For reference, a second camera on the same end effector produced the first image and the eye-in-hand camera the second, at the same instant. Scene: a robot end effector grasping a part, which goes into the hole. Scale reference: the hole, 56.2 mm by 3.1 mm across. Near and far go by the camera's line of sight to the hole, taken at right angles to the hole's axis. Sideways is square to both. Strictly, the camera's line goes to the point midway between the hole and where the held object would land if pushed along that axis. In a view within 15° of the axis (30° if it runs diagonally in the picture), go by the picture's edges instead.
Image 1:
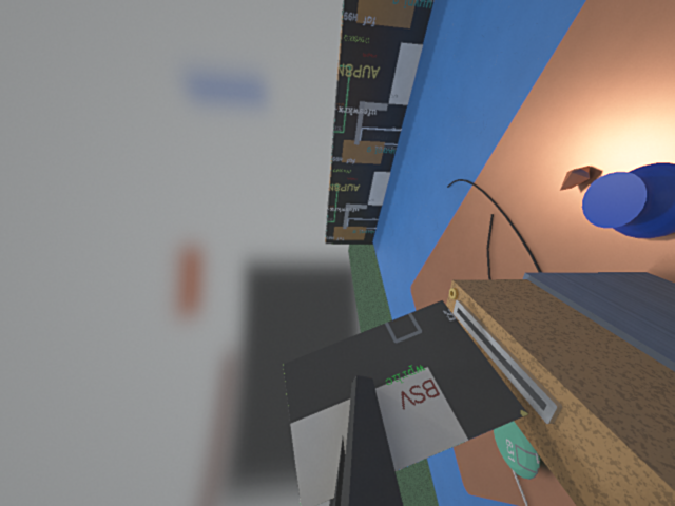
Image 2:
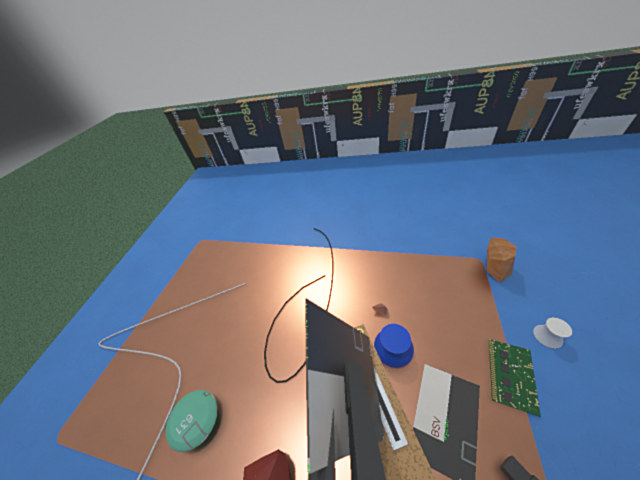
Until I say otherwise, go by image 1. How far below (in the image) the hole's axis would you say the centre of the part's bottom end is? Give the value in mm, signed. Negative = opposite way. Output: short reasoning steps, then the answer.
Leading end at [478, 347], hole at [491, 347]
Gap along the axis ≈ 6.0 mm
Pushed straight in, it lands at [490, 346]
Its miss has a component of 0.9 px up in the image
Scale that way ≈ 2.52 px/mm
Offset = 0.9 / 2.52 = 0.4 mm
So: -0.4
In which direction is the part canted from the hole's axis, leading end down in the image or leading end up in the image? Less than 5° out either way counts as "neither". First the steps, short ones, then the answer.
Leading end at [478, 347]
50 mm back along its center line: [370, 391]
If it were straight, that would be at [364, 352]
The difference has a component of 41.8 px down in the image
At about 2.64 px/mm, that's 41.8 / 2.64 = 15.8 mm
Its tail end leans asin(15.8 / 50) = 18° that way, so its leading end points up in the image
So: Up
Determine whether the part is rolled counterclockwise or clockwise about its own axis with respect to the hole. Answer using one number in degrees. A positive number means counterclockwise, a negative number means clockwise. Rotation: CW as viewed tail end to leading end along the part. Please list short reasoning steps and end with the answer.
Across its leading end, its midline runs from [444, 302] to [525, 410]
Matched to the hole, that would run from [444, 312] to [528, 399]
So it's rolled about 18° clockwise
So: -18
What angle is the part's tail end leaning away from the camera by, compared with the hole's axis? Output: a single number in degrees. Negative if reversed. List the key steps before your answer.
If it were straight, the part would be seen about 57° from end-on
It's seen about 70° from end-on
Its tail end leans 70 - 57 = 13° farther from the camera, so its leading end points closer to the camera
So: 13
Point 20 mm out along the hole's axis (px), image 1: [447, 349]
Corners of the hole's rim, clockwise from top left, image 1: [457, 307], [547, 404], [543, 411], [456, 312]
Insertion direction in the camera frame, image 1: [0.99, 0.00, 0.12]
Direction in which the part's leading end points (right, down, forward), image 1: [0.93, -0.36, 0.04]
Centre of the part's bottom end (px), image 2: [375, 383]
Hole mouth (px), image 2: [375, 386]
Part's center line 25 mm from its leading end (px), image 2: [362, 380]
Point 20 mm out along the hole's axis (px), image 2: [376, 376]
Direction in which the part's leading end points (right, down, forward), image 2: [0.45, 0.48, 0.75]
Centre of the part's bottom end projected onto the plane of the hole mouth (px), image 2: [375, 385]
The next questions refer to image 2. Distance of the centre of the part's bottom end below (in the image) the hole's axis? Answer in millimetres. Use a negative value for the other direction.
-0.4
